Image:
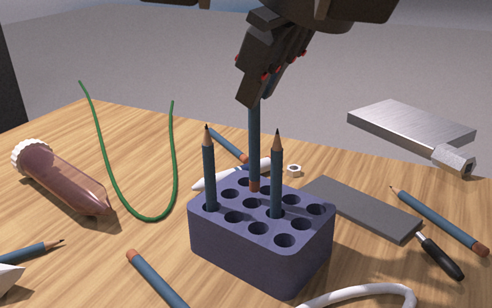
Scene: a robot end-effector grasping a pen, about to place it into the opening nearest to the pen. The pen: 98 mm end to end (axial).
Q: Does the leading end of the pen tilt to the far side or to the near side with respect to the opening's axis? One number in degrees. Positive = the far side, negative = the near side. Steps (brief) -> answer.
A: If it were straight, the pen would be seen about 57° from end-on
It's seen about 57° from end-on
Its upper end leans 57 - 57 = 0°
=> 0
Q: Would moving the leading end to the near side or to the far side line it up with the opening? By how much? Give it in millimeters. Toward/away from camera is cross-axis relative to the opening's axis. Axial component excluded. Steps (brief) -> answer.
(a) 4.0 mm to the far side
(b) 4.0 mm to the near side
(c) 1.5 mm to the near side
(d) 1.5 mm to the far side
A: Leading end at (254, 190), opening at (251, 202)
Gap along the axis ≈ 7.7 mm
Pushed straight in, it lands at (254, 199)
Its miss has a component of 3.3 px to the far side
Scale that way ≈ 0.82 px/mm
Offset = 3.3 / 0.82 = 4.0 mm
=> b
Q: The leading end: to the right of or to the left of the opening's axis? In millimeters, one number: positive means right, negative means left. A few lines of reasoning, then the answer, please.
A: Leading end at (254, 190), opening at (251, 202)
Gap along the axis ≈ 7.7 mm
Pushed straight in, it lands at (254, 199)
Its miss has a component of 2.8 px right
Scale that way ≈ 1.41 px/mm
Offset = 2.8 / 1.41 = 2.0 mm
=> 2.0
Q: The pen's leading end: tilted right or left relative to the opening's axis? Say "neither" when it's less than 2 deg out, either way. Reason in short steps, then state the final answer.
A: Leading end at (254, 190)
50 mm back along its center line: (254, 125)
If it were straight, that would be at (254, 125)
The difference has a component of 0.0 px right
At about 1.55 px/mm, that's 0.0 / 1.55 = 0.0 mm
Its upper end leans asin(0.0 / 50) = 0° that way
=> neither
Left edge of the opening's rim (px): (242, 203)
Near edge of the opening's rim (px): (251, 208)
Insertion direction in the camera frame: [0.02, 0.88, 0.48]
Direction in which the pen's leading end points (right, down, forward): [0.02, 0.88, 0.48]
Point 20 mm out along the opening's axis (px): (251, 178)
